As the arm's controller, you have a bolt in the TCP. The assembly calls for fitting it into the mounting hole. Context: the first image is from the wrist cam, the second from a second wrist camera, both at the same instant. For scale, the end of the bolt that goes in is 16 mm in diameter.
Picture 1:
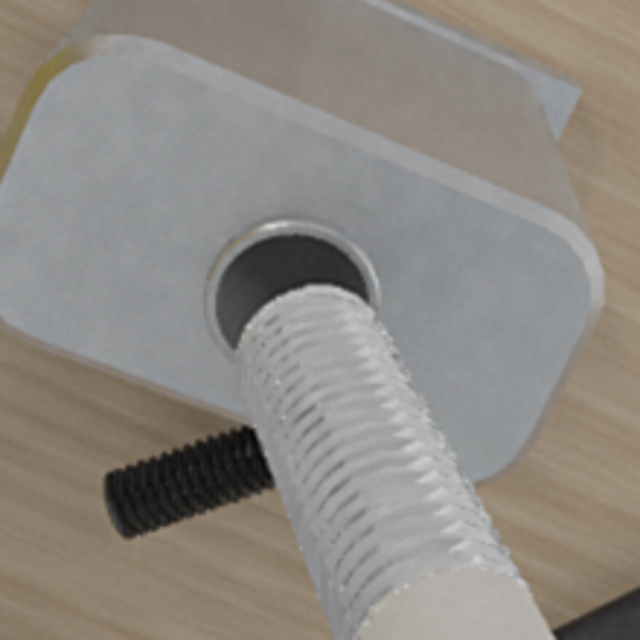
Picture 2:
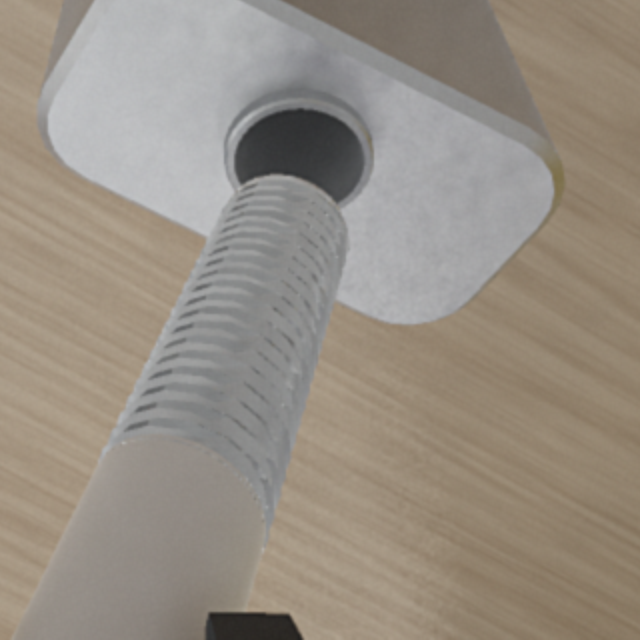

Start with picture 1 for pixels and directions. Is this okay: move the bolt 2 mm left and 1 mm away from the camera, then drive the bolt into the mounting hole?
No. Tilt the bolt's tail end 15° left and 5° toward the camera, pivoting on its tip. Then make that move, and slide it straight in.
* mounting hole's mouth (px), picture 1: [292, 305]
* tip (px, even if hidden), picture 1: [309, 350]
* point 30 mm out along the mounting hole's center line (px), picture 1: [277, 418]
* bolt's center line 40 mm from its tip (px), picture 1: [411, 571]
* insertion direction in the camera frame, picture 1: [-0.16, -0.27, 0.95]
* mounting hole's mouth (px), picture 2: [298, 162]
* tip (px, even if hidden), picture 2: [285, 229]
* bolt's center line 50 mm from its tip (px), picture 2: [178, 507]
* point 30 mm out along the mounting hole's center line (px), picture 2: [315, 315]
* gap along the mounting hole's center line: 14 mm
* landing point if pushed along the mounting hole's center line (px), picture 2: [279, 163]
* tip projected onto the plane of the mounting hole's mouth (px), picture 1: [314, 301]

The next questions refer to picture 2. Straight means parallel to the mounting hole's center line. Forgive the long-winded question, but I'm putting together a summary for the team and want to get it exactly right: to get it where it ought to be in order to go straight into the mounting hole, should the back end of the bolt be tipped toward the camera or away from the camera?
Away

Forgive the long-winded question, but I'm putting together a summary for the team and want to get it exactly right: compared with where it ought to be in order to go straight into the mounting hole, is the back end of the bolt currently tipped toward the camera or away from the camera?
Toward
